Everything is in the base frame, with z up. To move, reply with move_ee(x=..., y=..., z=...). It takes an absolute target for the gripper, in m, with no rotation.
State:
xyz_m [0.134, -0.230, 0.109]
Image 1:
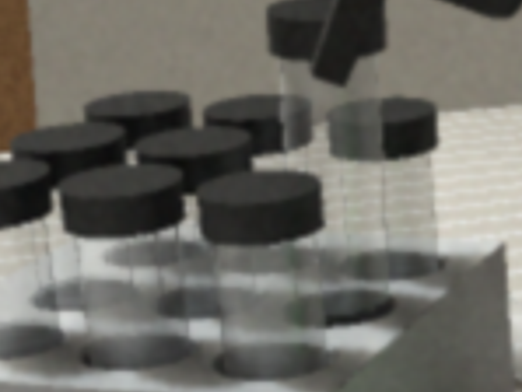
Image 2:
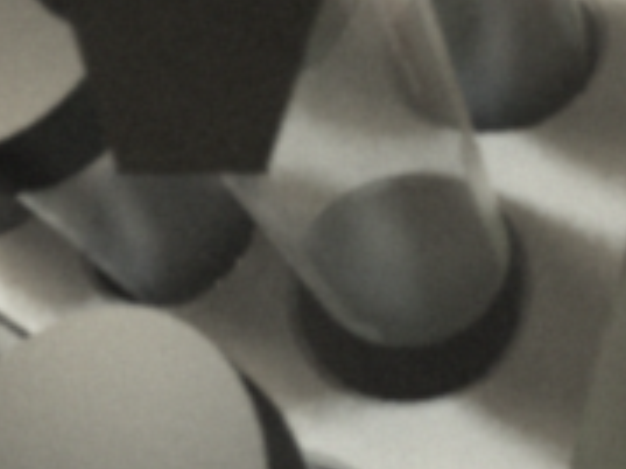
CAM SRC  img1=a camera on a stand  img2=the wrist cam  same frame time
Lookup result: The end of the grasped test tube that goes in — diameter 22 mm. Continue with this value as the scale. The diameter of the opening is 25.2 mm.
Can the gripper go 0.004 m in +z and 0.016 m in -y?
move_ee(x=0.134, y=-0.246, z=0.113)
